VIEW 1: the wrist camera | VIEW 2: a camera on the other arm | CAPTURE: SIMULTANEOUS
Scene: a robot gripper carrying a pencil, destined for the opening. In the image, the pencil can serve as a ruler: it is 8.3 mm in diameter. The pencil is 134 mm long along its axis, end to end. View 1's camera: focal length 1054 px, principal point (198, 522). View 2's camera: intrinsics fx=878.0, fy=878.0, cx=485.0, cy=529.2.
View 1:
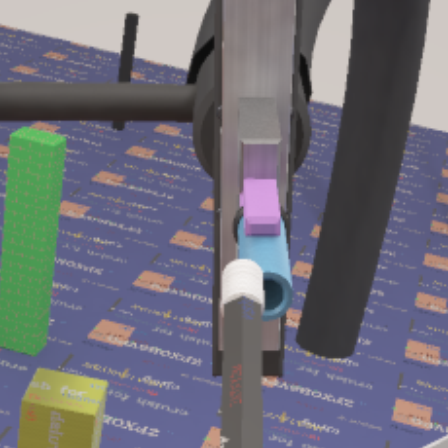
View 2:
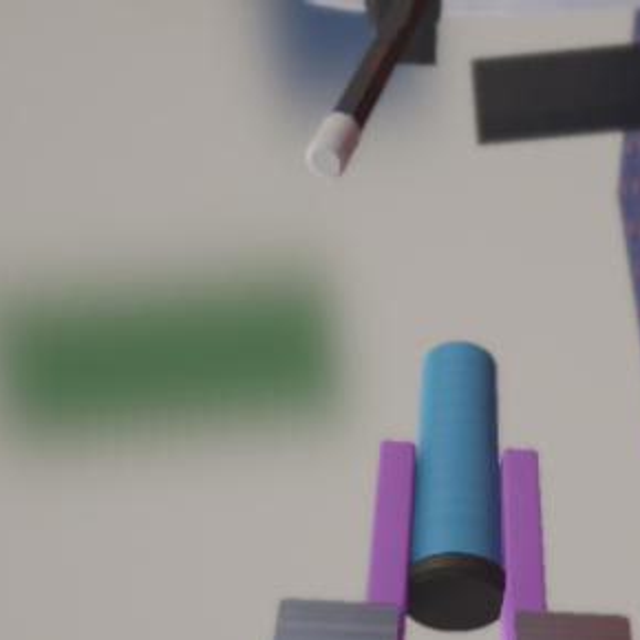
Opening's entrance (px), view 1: (266, 296)
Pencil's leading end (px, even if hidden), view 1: (242, 273)
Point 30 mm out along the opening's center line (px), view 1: (271, 351)
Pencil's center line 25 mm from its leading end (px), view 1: (242, 350)
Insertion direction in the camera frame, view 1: [0.02, -0.60, 0.80]
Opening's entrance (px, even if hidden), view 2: (459, 371)
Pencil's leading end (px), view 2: (325, 162)
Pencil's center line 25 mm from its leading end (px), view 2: (357, 103)
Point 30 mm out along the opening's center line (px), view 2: (461, 268)
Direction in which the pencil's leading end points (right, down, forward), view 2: [-0.17, 0.78, -0.61]
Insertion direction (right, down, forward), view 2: [0.01, 0.79, -0.62]
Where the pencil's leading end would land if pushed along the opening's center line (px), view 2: (292, 324)
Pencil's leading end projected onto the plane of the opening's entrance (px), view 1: (239, 186)
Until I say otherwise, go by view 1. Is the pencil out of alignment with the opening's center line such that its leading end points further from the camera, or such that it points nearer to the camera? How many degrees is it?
10 deg nearer
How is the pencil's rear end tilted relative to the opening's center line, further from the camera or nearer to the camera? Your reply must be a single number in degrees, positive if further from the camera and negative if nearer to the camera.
10
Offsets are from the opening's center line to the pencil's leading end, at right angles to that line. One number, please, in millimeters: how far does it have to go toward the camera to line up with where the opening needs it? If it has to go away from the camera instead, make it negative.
-29 mm
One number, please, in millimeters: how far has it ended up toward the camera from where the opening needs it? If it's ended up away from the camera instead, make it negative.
+29 mm
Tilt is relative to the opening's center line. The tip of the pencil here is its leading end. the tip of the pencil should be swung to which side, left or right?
left
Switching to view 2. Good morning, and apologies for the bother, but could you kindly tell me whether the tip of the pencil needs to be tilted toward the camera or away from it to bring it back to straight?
Toward
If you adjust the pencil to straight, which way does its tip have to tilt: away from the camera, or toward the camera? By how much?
Toward the camera, 2 degrees
